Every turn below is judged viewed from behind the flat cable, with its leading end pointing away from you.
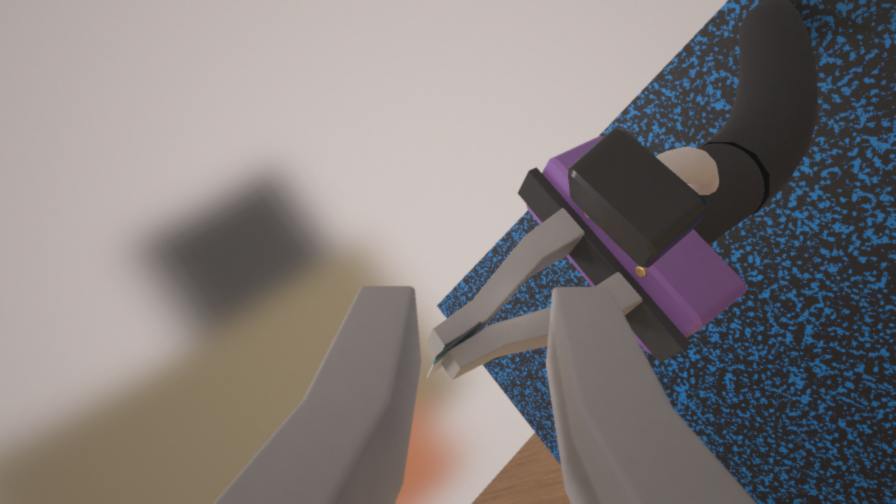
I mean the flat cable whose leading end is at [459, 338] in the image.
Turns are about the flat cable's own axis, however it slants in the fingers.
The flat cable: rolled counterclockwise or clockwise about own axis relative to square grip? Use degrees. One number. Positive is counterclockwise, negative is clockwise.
-6
